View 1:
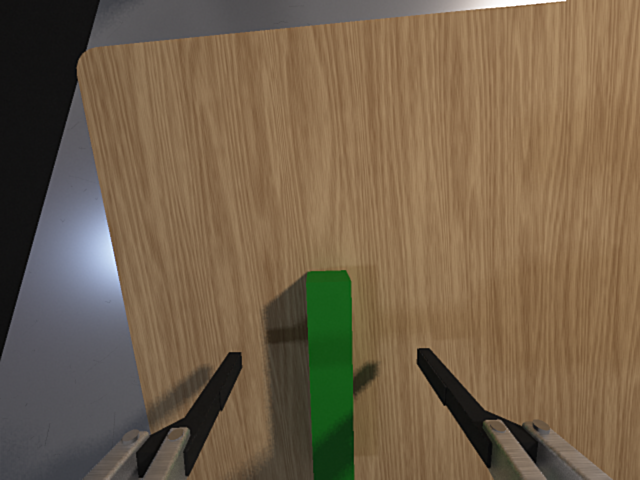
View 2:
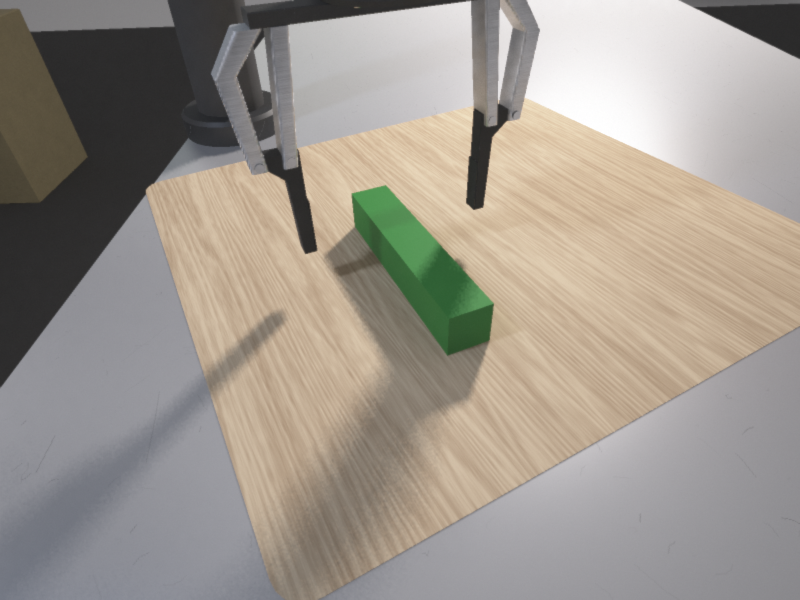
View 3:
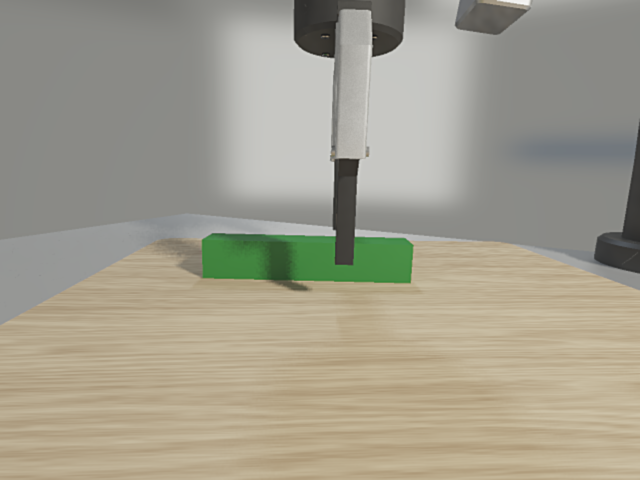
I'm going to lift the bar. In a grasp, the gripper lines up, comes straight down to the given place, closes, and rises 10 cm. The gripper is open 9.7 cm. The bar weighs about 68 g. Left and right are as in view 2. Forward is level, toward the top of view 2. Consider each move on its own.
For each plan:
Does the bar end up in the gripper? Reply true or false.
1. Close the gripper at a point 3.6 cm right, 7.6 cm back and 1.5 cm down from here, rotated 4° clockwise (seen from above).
true
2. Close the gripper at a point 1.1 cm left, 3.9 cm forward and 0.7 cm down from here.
true
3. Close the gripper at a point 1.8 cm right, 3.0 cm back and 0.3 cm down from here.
true
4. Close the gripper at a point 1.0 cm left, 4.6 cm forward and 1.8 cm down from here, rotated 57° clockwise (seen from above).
false
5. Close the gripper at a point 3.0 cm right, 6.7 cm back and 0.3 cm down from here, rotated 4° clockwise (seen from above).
true
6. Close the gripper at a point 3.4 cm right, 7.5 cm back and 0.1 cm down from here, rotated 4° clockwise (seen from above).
true
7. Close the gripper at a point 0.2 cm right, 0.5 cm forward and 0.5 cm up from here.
false
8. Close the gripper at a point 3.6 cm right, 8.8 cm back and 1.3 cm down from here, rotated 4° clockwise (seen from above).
false
